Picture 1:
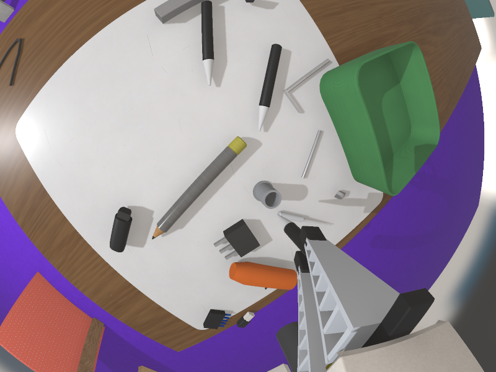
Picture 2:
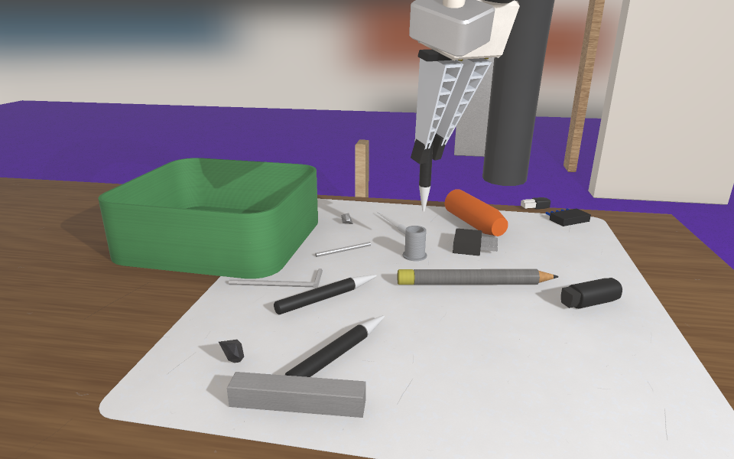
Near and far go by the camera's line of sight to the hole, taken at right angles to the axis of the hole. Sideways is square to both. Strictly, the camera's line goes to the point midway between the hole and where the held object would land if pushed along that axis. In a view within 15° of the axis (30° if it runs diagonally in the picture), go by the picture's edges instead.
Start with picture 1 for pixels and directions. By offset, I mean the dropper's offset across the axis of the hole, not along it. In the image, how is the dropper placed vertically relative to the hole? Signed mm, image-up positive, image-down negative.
-7 mm
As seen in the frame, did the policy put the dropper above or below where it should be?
Below
